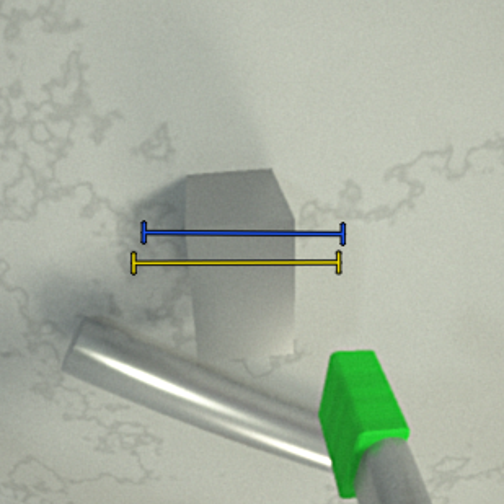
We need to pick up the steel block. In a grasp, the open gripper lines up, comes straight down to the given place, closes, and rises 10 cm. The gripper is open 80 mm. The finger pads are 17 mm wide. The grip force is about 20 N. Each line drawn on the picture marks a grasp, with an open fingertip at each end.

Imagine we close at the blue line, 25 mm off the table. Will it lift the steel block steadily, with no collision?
Yes.
